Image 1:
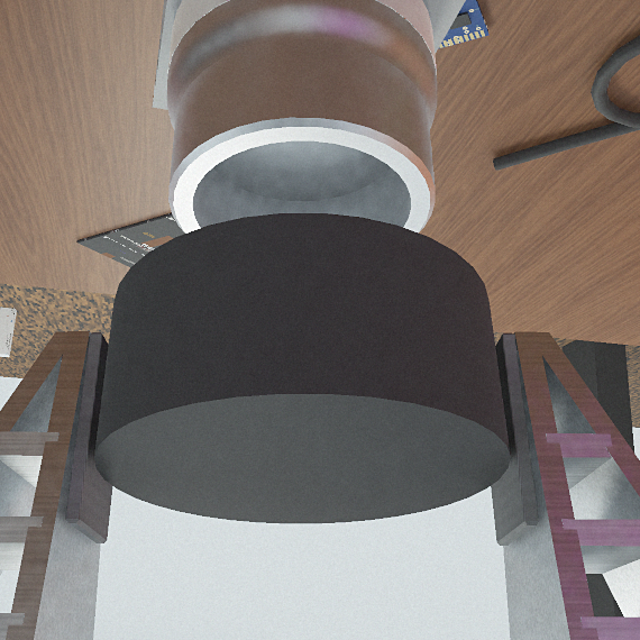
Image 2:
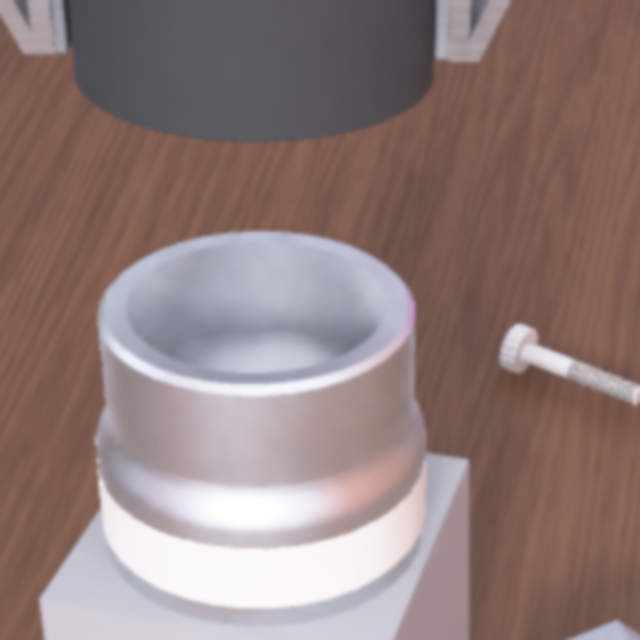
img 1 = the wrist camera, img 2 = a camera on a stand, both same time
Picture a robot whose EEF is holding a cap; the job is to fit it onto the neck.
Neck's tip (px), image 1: [301, 212]
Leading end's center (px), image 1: [301, 322]
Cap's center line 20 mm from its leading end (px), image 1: [301, 452]
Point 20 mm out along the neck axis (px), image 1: [301, 308]
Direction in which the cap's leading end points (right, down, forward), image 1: [0.00, -0.89, 0.46]
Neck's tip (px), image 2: [257, 303]
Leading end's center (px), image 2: [255, 72]
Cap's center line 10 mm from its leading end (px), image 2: [254, 7]
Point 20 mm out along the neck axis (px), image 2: [252, 186]
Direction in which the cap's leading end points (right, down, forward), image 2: [-0.04, 0.83, 0.56]
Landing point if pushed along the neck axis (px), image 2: [262, 252]
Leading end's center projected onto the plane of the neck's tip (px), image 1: [301, 155]
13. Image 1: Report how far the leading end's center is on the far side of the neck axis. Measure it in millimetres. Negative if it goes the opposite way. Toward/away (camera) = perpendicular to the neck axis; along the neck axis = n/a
-16
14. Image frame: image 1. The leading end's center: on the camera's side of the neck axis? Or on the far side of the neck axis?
Camera's side
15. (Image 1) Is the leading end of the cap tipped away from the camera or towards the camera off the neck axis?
Away
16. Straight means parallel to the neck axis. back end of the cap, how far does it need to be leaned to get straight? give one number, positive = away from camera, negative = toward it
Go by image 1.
+2.5°
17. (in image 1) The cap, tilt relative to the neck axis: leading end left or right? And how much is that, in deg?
Left, 0.4°
